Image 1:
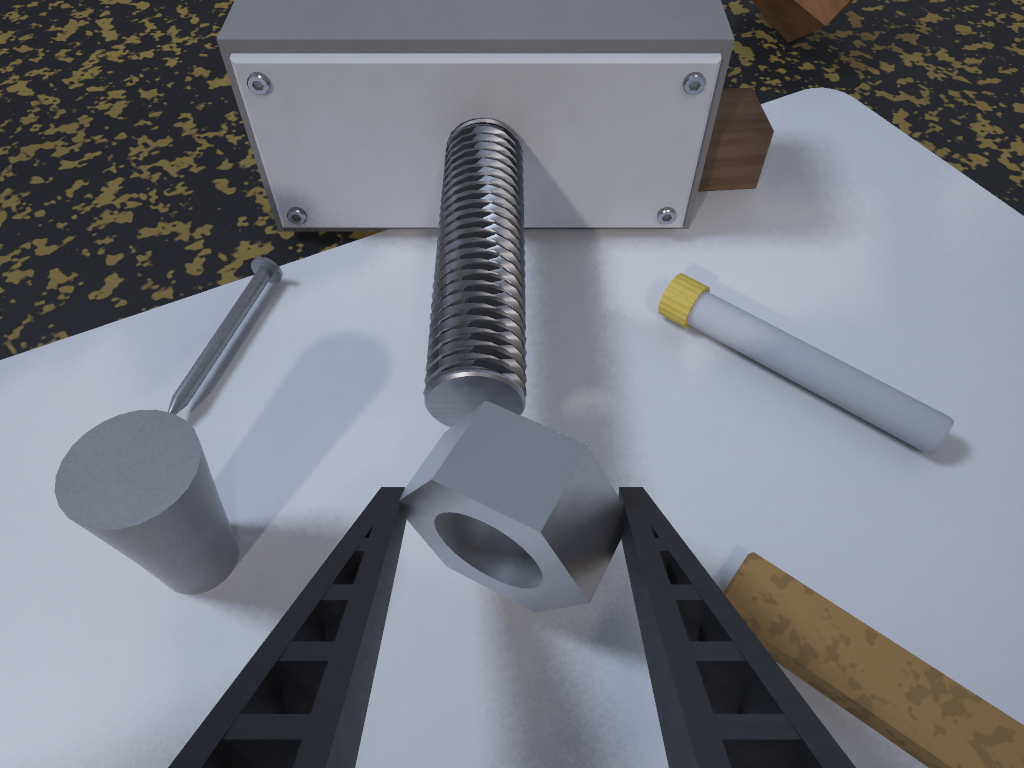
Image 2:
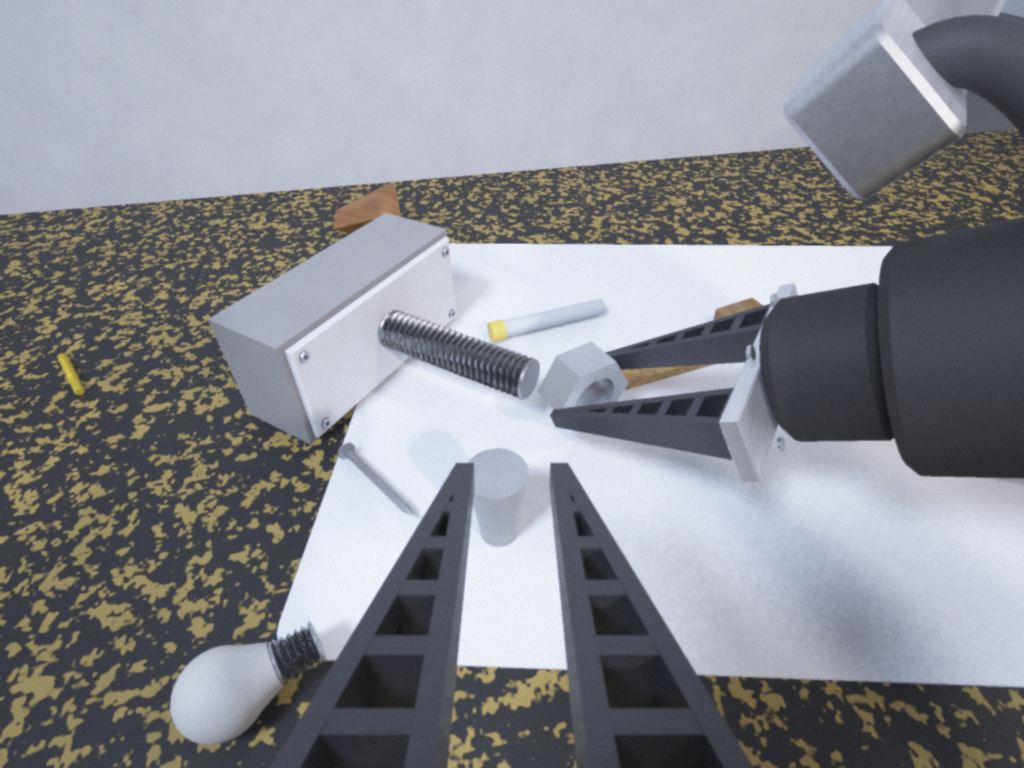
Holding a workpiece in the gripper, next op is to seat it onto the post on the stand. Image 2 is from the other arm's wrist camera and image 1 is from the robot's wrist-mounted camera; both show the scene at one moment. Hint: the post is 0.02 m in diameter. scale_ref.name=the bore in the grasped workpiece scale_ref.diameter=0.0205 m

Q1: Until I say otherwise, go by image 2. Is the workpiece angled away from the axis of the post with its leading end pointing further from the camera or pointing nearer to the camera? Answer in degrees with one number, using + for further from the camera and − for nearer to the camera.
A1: 21

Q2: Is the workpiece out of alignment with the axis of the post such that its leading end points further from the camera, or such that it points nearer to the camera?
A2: further

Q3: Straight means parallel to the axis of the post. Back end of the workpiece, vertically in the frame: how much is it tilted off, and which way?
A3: 19°, down

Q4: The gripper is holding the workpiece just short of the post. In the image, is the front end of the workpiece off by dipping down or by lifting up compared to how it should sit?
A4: up

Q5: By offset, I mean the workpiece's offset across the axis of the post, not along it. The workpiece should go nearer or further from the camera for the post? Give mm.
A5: Nearer, 7.7 mm.

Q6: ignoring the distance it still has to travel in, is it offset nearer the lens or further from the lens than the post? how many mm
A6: further from the lens, 7.7 mm
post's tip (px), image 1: (475, 405)
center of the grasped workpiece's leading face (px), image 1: (534, 472)
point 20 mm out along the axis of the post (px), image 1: (471, 499)
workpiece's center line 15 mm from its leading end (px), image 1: (493, 541)
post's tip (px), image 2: (530, 379)
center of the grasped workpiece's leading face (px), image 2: (571, 375)
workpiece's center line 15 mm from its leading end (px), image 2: (592, 395)
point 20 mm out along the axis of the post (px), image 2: (571, 394)
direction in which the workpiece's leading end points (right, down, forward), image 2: [-0.52, -0.56, 0.64]
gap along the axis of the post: 14.9 mm
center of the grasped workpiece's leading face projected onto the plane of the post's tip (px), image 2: (542, 365)
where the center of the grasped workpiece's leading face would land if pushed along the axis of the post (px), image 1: (533, 404)

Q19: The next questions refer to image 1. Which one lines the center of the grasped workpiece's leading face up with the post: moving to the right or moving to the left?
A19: left

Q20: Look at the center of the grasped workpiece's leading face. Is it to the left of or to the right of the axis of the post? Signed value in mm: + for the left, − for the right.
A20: -11.0
